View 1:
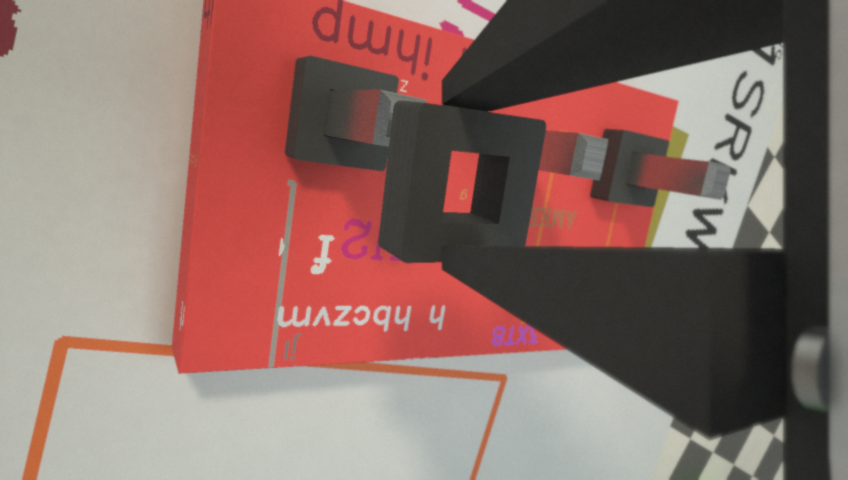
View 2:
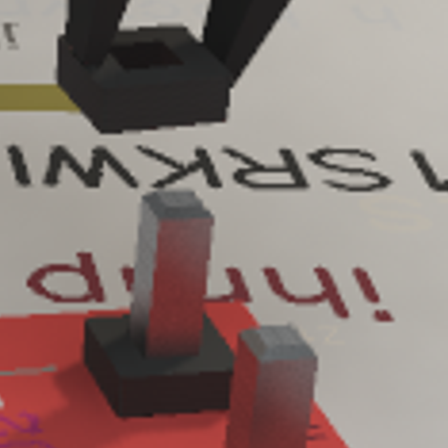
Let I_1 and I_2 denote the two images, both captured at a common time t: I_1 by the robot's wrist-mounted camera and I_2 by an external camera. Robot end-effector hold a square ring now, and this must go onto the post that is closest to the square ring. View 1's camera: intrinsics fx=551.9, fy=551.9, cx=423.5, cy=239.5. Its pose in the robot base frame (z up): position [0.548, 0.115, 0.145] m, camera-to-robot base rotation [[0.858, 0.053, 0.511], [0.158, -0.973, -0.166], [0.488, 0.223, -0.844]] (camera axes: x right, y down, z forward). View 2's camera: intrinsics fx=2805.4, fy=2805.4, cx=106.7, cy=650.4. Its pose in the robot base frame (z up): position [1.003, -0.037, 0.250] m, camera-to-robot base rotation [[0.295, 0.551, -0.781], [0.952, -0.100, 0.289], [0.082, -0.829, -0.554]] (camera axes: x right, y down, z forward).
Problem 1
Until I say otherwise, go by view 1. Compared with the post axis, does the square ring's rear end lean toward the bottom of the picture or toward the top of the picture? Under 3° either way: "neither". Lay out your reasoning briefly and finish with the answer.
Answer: Leading end at [447, 180]
10 mm back along its center line: [483, 191]
If it were straight, that would be at [484, 189]
The difference has a component of 2.4 px toward the bottom of the picture
At about 6.95 px/mm, that's 2.4 / 6.95 = 0.3 mm
Its rear end leans asin(0.3 / 10) = 2° that way, so its leading end points toward the top of the picture
Answer: neither
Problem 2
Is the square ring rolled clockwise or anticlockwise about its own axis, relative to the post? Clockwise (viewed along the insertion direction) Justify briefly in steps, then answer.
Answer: Across its leading end, its midline runs from [438, 247] to [458, 108]
Matched to the post, that would run from [435, 247] to [461, 109]
So it's rolled about 3° anticlockwise
Answer: Anticlockwise
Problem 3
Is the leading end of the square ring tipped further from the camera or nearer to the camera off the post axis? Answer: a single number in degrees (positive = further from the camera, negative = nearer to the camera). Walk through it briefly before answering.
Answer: Leading end at [447, 180]
10 mm back along its center line: [483, 191]
If it were straight, that would be at [484, 189]
The difference has a component of 0.0 px nearer to the camera
At about 5.6 px/mm, that's 0.0 / 5.6 = 0.0 mm
Its rear end leans asin(0.0 / 10) = 0° that way
Answer: 0
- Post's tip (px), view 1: [404, 121]
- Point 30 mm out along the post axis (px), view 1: [503, 131]
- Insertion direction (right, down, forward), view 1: [-0.49, -0.22, 0.84]
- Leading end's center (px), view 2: [140, 102]
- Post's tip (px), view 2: [178, 197]
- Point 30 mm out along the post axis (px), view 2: [196, 28]
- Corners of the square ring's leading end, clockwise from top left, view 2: [53, 81], [179, 69], [229, 122], [100, 136]
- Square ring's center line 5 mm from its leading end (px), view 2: [142, 73]
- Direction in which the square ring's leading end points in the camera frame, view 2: [-0.05, 0.83, 0.56]
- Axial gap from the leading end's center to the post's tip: 17.7 mm
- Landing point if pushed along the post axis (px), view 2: [131, 200]
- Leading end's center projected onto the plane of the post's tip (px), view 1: [398, 167]
